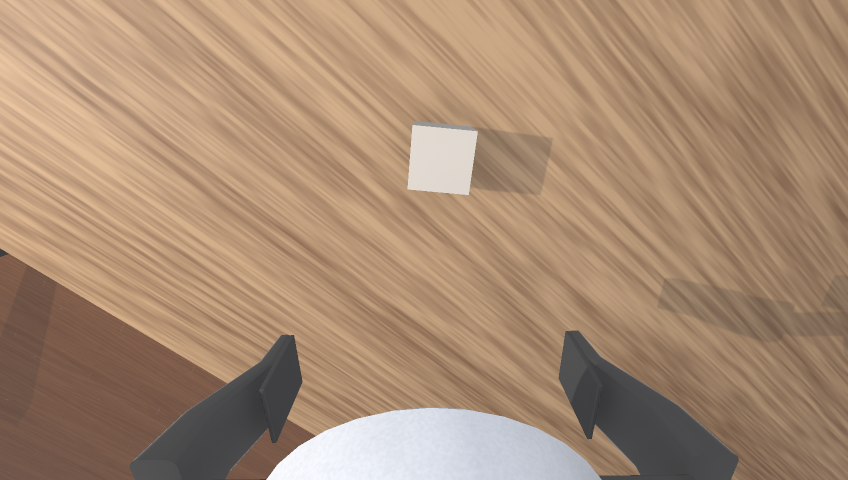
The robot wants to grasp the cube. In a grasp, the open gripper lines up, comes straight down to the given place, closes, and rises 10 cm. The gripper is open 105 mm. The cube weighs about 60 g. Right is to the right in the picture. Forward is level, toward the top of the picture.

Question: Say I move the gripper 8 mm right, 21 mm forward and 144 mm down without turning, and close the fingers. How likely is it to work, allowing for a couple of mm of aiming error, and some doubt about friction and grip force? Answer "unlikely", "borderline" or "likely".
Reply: unlikely

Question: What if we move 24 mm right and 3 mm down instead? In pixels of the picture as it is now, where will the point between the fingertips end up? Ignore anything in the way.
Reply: (489, 352)

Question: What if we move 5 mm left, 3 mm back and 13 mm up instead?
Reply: (416, 388)

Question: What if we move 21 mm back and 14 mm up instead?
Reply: (429, 424)

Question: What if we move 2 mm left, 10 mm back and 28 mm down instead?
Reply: (424, 334)
